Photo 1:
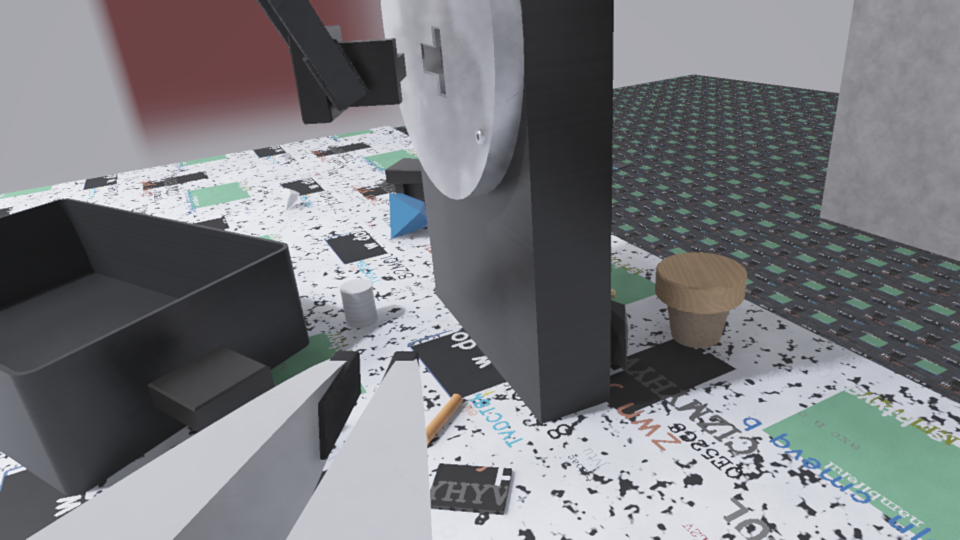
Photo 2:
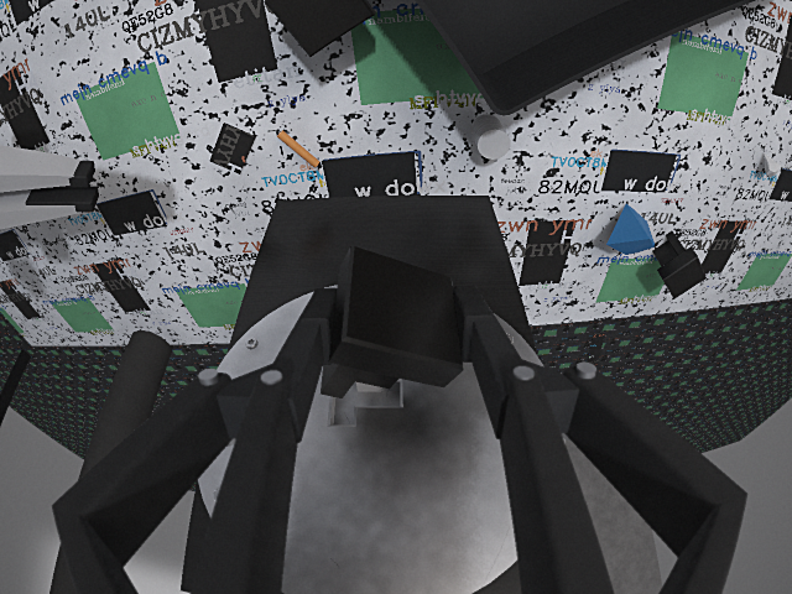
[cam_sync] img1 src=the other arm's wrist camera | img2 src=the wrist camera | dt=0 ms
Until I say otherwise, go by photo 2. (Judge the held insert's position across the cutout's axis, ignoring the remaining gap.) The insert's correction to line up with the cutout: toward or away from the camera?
Toward
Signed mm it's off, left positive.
2.0 mm
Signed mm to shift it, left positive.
-2.0 mm
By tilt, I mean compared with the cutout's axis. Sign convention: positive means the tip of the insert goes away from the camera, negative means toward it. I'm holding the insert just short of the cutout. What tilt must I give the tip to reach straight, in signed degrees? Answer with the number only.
-6
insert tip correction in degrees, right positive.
25
